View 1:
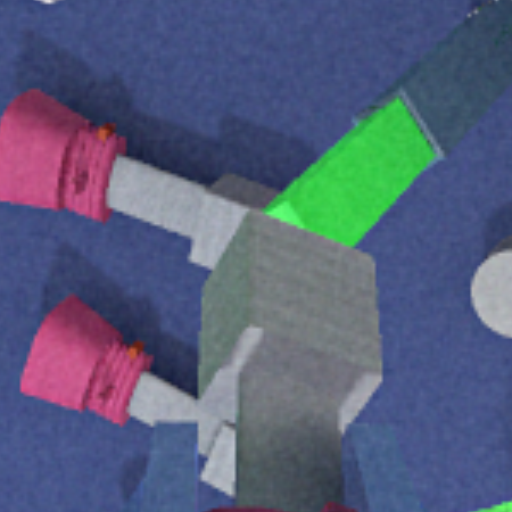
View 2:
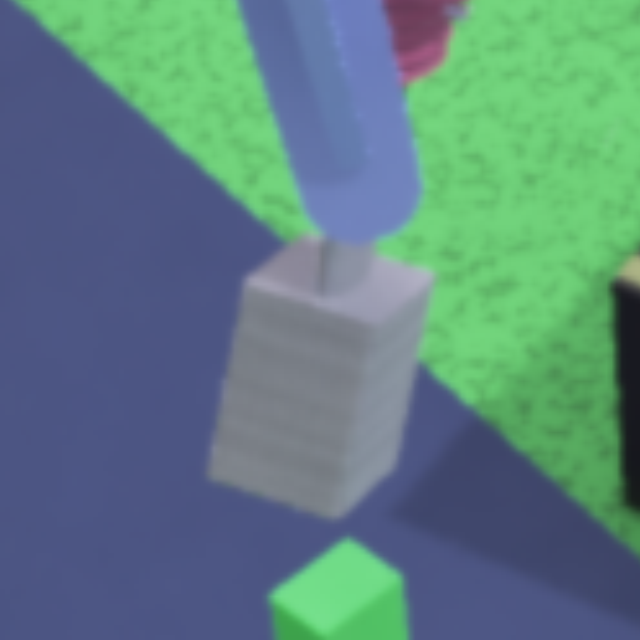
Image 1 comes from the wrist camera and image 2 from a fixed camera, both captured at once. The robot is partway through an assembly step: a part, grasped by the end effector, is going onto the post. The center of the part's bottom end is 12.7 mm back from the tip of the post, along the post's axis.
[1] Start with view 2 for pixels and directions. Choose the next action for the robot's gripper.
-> Swing the part's back end 17° left and 21° towards the camera, pivoting on its leading end. Turn it 25° clockwise, as seen from its back end. Move the part 2.1 mm right and 4.6 mm towards the camera. Then push it straight on.
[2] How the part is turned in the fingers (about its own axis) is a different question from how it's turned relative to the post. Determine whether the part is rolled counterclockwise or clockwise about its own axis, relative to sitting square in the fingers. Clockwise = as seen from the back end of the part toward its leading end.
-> Clockwise
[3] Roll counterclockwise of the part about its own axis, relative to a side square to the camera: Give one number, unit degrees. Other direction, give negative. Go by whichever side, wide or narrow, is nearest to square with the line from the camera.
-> -17
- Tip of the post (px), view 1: (286, 249)
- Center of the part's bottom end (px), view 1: (287, 273)
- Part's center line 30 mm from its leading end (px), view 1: (289, 444)
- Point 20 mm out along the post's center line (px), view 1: (231, 304)
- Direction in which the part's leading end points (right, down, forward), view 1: [0.02, -0.72, 0.70]
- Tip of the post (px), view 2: (336, 586)
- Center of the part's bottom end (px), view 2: (301, 472)
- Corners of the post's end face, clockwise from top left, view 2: (270, 596), (348, 539), (401, 577), (323, 635)
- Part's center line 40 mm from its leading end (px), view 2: (376, 107)
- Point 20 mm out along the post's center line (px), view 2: (320, 452)
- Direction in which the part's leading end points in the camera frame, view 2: [-0.17, 0.87, 0.47]
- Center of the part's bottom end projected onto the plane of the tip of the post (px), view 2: (311, 556)
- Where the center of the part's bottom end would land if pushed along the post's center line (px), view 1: (320, 239)
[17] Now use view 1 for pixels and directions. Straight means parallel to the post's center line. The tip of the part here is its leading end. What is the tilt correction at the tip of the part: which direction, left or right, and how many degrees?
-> Right, 19°
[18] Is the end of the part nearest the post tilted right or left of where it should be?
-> left
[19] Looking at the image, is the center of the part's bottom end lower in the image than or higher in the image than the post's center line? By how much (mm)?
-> Higher, 2.0 mm
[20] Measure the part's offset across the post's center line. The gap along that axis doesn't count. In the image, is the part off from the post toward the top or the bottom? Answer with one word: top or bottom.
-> top
